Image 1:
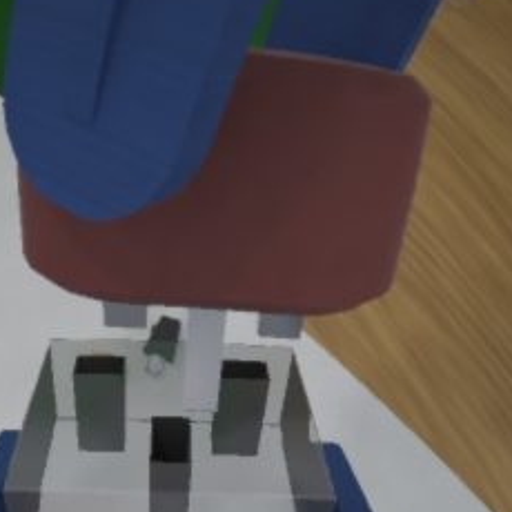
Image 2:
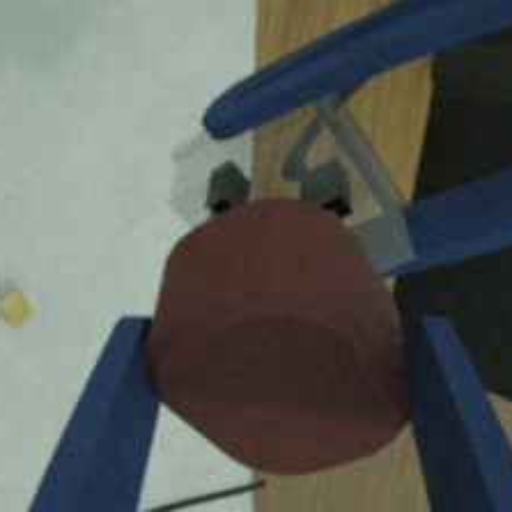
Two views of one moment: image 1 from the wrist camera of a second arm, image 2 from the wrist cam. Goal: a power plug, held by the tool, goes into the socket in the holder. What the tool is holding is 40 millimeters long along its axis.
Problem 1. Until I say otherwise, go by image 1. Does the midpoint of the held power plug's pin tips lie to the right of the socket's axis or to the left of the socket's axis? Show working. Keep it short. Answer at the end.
Leading end at (200, 361), socket at (171, 403)
Gap along the axis ≈ 6.9 mm
Pushed straight in, it lands at (197, 403)
Its miss has a component of 26.2 px to the right
Scale that way ≈ 7.2 px/mm
Offset = 26.2 / 7.2 = 3.6 mm
=> Right
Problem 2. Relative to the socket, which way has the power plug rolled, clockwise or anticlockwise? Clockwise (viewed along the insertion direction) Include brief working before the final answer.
Across its leading end, its midline runs from (94, 355) to (306, 369)
Matched to the socket, that would run from (94, 358) to (305, 366)
So it's rolled about 3° clockwise
=> Clockwise
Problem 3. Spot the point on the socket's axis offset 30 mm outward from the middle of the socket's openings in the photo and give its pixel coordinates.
(182, 191)
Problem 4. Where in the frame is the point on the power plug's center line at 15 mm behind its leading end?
(209, 256)
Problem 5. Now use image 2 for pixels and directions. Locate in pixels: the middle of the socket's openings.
(295, 231)
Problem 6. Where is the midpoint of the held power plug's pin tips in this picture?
(284, 240)
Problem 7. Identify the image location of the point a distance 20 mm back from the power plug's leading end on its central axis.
(283, 313)
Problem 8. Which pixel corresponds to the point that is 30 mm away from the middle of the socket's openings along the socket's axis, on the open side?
(298, 338)
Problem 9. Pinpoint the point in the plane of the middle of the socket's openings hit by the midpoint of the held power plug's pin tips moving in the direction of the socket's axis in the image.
(284, 219)
